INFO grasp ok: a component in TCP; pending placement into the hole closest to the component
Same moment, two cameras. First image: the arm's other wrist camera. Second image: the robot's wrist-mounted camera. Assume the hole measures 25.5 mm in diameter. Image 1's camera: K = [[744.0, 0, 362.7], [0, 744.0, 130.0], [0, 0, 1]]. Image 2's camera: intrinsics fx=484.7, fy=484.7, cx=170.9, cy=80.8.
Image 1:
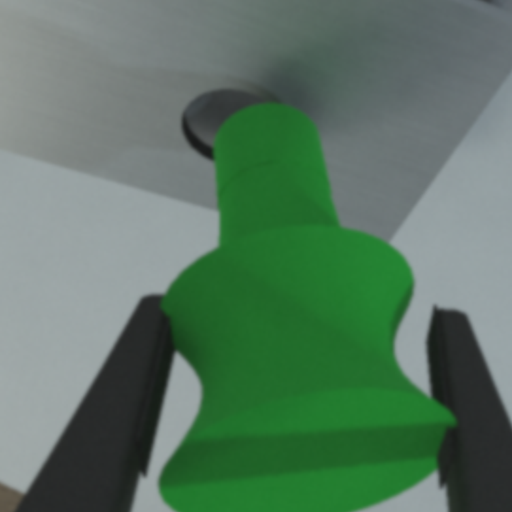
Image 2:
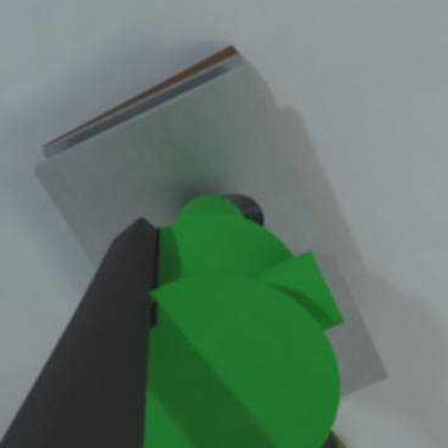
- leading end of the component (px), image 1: (266, 141)
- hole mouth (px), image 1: (233, 129)
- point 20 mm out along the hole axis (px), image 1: (221, 187)
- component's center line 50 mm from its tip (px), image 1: (292, 321)
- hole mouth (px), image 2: (231, 223)
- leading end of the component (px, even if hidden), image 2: (210, 227)
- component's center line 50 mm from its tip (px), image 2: (214, 307)
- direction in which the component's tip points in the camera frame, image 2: [0.06, -0.12, 0.99]
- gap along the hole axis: 8 mm
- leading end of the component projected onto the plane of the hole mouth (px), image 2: (208, 215)
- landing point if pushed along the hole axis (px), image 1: (269, 120)

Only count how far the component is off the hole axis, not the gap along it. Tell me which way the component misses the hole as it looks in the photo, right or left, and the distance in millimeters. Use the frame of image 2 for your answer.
Left, 8 millimeters

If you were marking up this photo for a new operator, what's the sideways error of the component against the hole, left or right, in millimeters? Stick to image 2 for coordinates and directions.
Left, 8 mm

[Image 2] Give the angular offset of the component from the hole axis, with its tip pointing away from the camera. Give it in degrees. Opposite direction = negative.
10

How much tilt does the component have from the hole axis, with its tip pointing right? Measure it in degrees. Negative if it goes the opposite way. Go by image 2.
4

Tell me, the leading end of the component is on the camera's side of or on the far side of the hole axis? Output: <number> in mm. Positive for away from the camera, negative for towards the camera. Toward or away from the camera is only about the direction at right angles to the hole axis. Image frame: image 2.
-6

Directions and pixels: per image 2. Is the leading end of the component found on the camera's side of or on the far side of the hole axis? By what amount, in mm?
camera's side, 6 mm

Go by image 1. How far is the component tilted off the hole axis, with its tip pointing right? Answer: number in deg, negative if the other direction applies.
-11
